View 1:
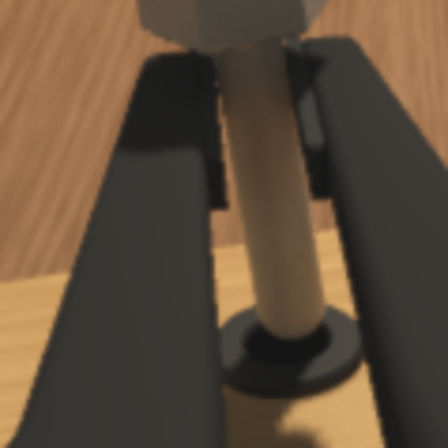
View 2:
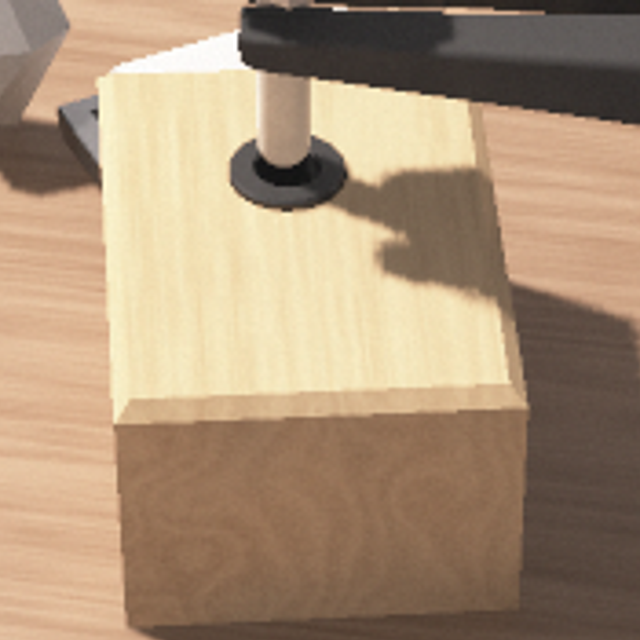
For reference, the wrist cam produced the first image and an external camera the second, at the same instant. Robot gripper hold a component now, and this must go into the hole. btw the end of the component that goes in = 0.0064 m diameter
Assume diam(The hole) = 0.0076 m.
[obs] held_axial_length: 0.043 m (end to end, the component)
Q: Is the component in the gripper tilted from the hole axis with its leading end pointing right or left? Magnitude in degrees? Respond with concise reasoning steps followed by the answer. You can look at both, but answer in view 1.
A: Leading end at (295, 332)
30 mm back along its center line: (241, 10)
If it were straight, that would be at (264, 4)
The difference has a component of 24.2 px left
At about 11.2 px/mm, that's 24.2 / 11.2 = 2.2 mm
Its top leans asin(2.2 / 30) = 4° that way, so its leading end points right
Answer: 4° right
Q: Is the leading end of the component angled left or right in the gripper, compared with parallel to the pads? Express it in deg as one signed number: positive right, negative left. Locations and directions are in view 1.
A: 4
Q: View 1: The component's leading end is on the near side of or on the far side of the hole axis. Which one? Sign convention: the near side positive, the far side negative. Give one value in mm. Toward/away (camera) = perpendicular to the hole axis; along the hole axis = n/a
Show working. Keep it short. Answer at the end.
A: View 1: leading end at (295, 332), hole at (286, 338)
View 2: leading end at (283, 159), hole at (287, 165)
Let g be the gap along the axis, d the offset away from view 1's camera, and s the offset to the right in view 1
s ≈ 0.9 mm
In view 1 it looks 0.4 mm out along the axis: 0.87 g + 0.5 d = 0.4
In view 2 it looks -0.4 mm across the axis (right is positive): -1.0 d + 0.09 s = -0.4
Solving: g = 0.2 mm, d = 0.5 mm
Answer: -0.5
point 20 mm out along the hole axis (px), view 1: (265, 119)
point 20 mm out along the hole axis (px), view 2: (285, 25)
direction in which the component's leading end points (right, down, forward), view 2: [-0.05, 0.60, 0.80]
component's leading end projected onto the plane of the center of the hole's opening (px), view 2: (283, 160)
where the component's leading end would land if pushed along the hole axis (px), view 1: (295, 335)
